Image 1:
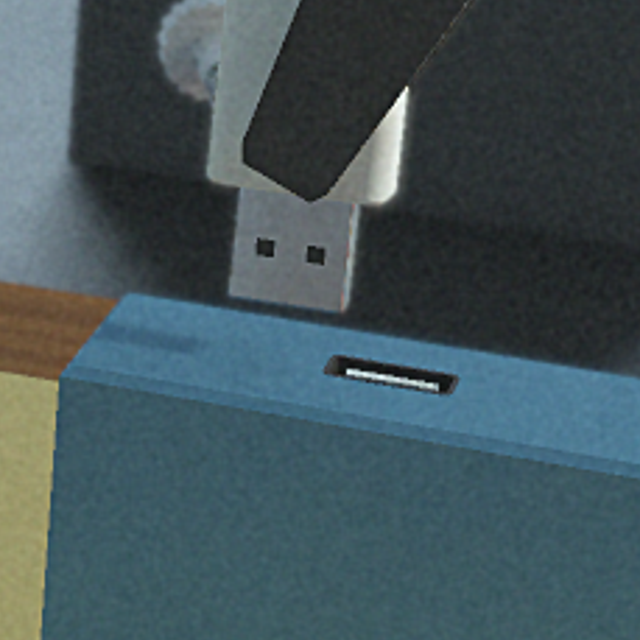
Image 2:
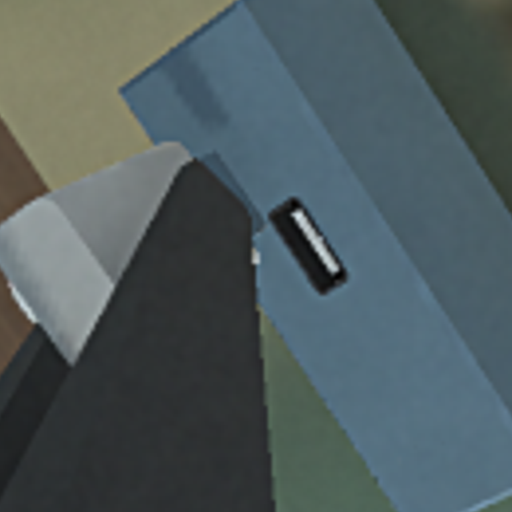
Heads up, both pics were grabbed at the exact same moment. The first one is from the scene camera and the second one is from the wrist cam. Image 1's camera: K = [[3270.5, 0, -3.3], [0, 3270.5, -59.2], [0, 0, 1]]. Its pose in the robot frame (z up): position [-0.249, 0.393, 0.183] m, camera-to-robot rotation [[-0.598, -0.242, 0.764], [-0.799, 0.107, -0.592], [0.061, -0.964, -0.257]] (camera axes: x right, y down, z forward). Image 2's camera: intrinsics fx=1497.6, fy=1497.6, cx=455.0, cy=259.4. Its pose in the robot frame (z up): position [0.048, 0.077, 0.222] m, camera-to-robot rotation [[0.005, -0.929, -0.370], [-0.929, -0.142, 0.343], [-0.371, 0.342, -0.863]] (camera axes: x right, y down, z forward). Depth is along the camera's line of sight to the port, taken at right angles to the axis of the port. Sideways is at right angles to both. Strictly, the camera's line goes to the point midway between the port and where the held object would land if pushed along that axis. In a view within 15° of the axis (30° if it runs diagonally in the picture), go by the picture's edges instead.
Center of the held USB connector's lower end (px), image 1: (288, 301)
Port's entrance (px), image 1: (391, 375)
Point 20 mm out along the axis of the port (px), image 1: (409, 192)
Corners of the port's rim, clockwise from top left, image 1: (337, 356), (455, 376), (446, 393), (327, 373)
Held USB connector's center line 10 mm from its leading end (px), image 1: (298, 207)
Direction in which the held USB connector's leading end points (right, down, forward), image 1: [-0.10, 0.99, 0.10]
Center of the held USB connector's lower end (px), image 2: (230, 196)
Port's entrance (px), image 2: (308, 246)
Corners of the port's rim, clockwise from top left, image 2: (270, 216), (295, 199), (347, 277), (320, 293)
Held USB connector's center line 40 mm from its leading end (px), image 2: (83, 280)
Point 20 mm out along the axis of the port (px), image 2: (234, 300)
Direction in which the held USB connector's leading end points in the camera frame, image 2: [0.25, -0.26, 0.93]
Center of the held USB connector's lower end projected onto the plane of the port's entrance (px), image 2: (254, 181)
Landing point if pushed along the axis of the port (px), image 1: (282, 361)
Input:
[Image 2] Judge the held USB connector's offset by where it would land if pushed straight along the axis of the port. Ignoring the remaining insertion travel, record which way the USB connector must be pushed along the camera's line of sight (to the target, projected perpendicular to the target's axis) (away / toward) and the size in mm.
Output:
Toward, 1.3 mm
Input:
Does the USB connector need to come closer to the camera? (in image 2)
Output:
Yes.
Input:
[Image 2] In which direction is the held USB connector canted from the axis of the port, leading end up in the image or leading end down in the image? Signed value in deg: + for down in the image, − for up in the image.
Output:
0
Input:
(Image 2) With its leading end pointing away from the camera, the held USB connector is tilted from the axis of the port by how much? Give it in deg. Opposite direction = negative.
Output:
9
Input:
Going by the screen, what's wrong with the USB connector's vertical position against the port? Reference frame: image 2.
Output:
It's high
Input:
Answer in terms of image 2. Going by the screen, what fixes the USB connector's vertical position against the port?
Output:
Bring it lower
